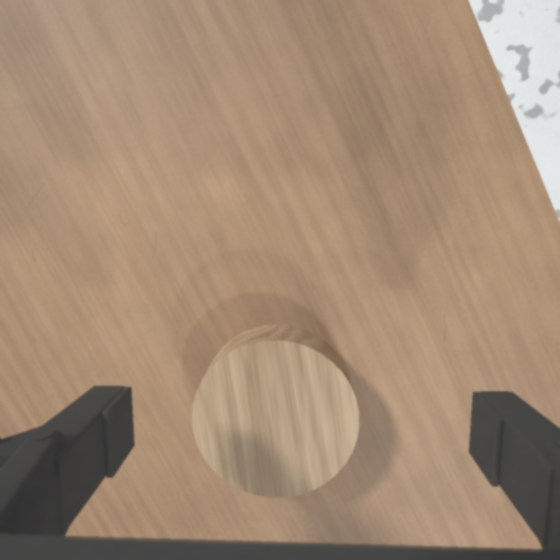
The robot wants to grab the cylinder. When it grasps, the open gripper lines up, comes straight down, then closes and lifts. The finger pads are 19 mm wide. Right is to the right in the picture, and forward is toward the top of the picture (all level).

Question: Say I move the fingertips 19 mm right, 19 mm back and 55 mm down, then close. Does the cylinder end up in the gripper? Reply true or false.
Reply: false

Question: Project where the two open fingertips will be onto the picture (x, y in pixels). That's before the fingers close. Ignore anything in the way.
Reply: (226, 400) and (466, 404)

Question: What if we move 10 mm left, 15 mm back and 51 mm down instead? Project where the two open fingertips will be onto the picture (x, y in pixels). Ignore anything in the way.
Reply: (154, 395) and (397, 398)

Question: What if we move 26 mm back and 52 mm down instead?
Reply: (180, 419) and (420, 423)

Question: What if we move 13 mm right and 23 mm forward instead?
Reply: (173, 340) and (521, 344)
